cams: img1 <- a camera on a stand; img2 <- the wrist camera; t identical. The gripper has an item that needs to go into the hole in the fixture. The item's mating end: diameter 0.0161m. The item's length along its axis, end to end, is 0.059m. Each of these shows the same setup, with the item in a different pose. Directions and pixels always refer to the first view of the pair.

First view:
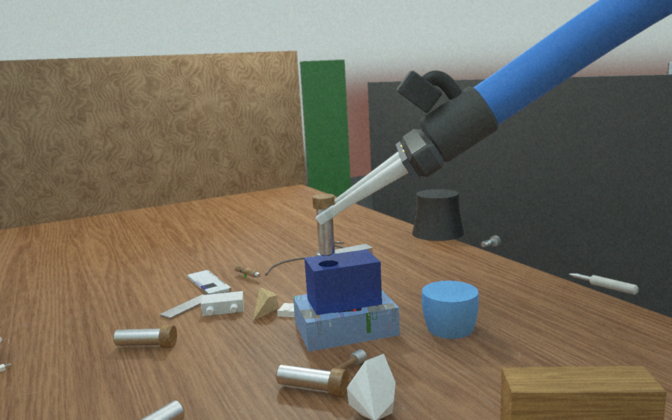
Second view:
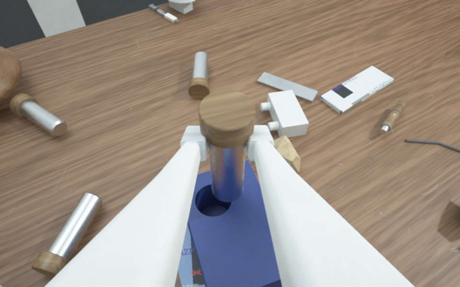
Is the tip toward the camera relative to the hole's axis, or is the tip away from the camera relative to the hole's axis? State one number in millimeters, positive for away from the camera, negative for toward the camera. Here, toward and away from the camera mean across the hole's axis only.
7.8
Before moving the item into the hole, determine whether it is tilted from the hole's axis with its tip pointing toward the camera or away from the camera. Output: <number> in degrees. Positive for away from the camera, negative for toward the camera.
0
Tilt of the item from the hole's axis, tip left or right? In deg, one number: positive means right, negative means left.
0
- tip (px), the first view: (326, 253)
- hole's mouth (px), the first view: (328, 263)
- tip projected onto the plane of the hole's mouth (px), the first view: (327, 261)
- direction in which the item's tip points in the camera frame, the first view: [0.05, 0.97, 0.24]
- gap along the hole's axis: 7.6 mm

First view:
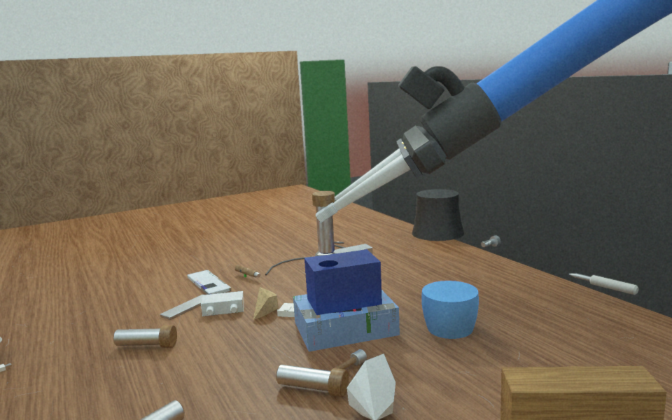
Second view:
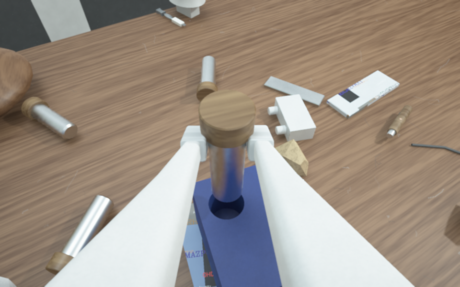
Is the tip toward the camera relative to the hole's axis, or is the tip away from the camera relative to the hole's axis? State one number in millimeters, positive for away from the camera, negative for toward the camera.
0.5
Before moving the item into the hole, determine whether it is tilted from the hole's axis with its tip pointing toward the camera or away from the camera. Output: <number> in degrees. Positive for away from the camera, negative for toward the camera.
0
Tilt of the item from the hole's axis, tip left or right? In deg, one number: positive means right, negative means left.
0
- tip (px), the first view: (326, 252)
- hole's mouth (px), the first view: (328, 263)
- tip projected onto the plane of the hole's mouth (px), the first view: (327, 263)
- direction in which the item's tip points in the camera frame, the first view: [0.05, 0.97, 0.24]
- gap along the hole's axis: 12.0 mm

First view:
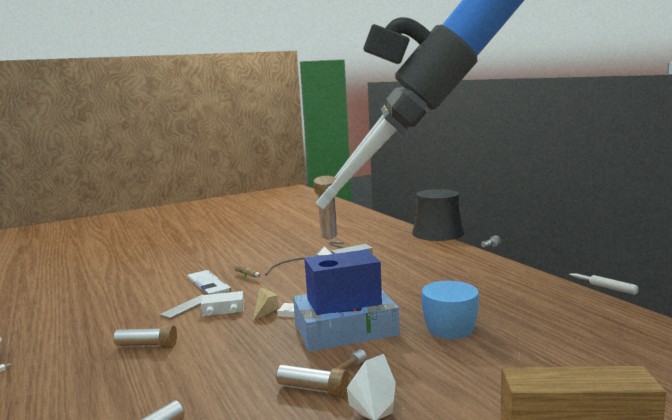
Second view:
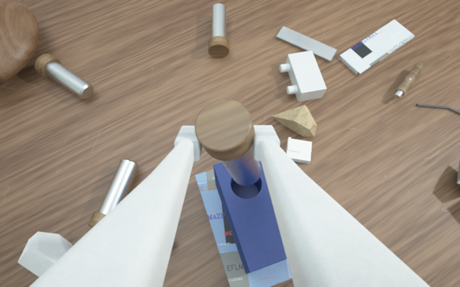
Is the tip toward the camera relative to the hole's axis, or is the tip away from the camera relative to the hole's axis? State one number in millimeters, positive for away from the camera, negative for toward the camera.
-1.5
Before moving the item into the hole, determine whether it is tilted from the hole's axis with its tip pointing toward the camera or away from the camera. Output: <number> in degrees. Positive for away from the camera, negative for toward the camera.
12
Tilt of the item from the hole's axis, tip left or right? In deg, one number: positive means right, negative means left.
0
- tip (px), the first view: (328, 236)
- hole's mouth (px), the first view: (328, 263)
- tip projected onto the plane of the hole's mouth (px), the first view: (330, 263)
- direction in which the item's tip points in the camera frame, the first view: [0.05, 0.90, 0.44]
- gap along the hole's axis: 28.6 mm

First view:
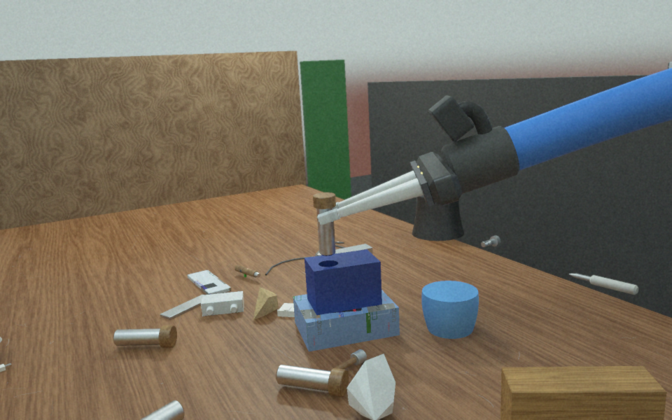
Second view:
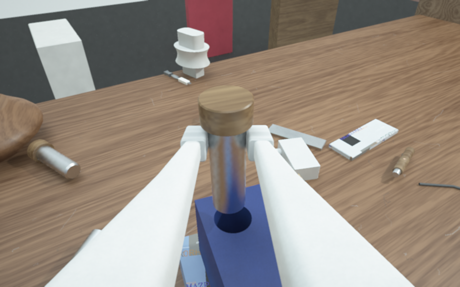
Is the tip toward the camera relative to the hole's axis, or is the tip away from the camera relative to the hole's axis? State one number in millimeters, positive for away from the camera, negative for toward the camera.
-1.9
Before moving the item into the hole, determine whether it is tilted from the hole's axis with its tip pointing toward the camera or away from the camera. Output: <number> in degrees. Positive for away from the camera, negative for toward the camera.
1
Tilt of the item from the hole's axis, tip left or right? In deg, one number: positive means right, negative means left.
0
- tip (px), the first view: (327, 253)
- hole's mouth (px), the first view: (328, 263)
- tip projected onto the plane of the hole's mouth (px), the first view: (328, 264)
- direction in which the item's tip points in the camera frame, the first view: [0.05, 0.96, 0.26]
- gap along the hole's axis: 10.9 mm

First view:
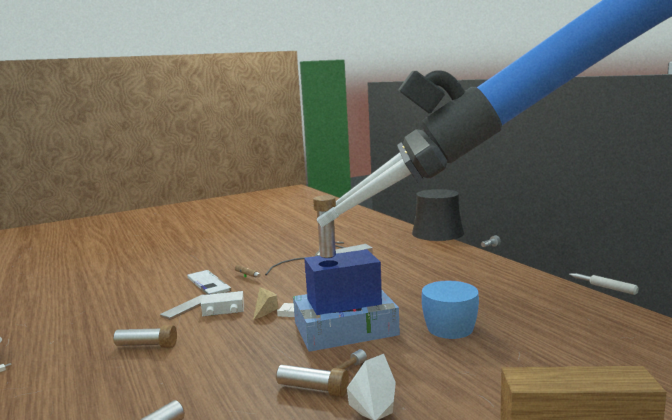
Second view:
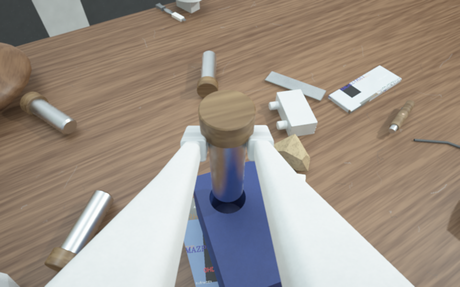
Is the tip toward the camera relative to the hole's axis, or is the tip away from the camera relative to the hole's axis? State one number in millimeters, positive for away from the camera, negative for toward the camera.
0.0
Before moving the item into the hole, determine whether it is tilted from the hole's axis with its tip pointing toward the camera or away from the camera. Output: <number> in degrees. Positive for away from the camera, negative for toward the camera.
0
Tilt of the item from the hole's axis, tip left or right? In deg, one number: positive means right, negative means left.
0
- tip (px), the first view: (327, 256)
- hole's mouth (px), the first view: (328, 263)
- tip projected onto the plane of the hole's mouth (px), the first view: (328, 263)
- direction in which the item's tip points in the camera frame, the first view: [0.05, 0.97, 0.24]
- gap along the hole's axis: 7.7 mm

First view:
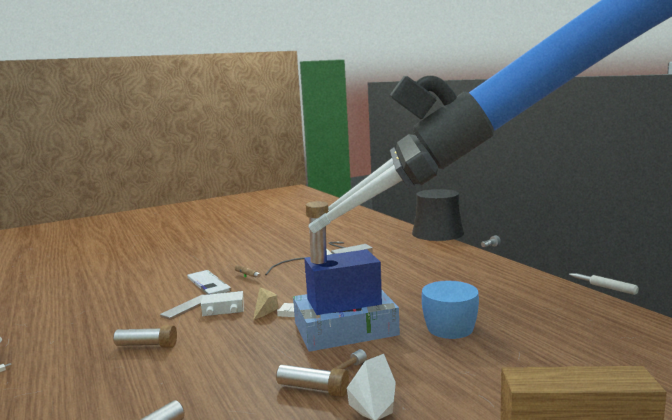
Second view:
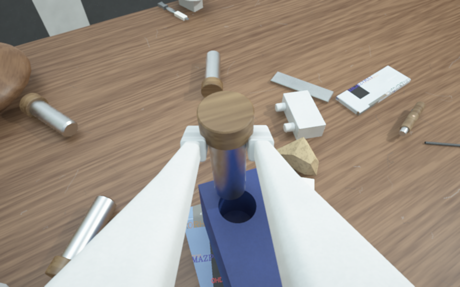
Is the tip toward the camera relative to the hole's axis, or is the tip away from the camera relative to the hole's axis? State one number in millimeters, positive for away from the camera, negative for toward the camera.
-2.7
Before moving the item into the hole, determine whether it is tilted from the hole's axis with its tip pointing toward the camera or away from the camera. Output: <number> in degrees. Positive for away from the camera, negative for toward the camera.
2
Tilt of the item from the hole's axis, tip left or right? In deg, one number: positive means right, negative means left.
-2
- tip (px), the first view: (318, 262)
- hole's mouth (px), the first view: (328, 263)
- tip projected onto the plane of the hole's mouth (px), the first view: (319, 265)
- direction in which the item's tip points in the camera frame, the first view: [0.02, 0.96, 0.27]
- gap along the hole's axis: 3.0 mm
